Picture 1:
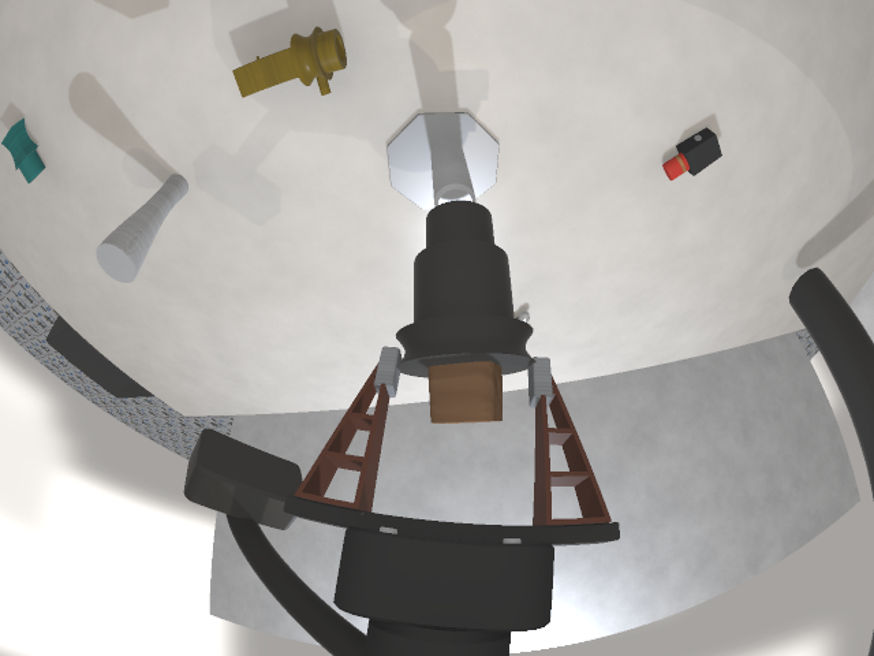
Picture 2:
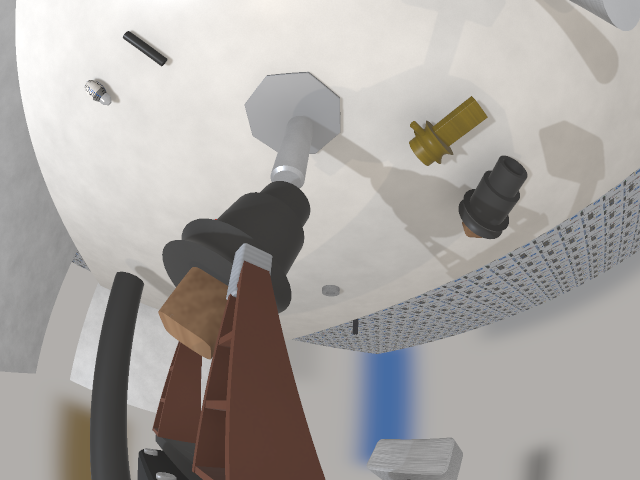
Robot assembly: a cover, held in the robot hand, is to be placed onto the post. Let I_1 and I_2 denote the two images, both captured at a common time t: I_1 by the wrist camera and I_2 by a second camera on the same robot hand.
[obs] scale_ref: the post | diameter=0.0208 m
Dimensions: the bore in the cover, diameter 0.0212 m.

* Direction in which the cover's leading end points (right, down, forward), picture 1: [-0.02, -0.96, 0.29]
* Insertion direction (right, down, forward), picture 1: [-0.04, -0.79, 0.61]

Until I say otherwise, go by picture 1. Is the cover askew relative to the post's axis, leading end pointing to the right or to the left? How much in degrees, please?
Right, 5°

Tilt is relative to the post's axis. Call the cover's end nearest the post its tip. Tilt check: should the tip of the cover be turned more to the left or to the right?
left
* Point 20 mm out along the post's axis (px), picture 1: [459, 226]

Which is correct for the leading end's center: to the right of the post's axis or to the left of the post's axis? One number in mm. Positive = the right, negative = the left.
0

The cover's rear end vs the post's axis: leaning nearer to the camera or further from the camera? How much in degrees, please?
Further, 20°
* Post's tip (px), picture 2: [286, 181]

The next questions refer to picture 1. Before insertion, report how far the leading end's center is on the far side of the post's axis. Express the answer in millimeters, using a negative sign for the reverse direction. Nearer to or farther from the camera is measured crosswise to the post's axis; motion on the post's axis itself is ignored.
-2

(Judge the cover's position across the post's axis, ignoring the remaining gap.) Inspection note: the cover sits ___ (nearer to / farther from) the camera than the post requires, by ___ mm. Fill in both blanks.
Nearer to, 2 mm
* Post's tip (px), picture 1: [455, 203]
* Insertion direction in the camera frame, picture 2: [0.07, -0.82, 0.57]
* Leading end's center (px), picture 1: [458, 219]
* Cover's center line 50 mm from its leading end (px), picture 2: [236, 266]
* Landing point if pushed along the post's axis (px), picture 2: [290, 183]
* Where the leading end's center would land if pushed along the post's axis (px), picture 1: [455, 199]
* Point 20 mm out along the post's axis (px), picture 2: [281, 205]
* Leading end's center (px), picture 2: [285, 204]
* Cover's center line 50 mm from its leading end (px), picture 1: [464, 326]

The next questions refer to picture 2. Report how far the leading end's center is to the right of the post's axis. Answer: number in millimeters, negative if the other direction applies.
+2

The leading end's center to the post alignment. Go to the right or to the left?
Left

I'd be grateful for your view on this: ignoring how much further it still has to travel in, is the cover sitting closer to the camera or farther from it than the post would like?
farther

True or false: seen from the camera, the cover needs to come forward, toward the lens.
True
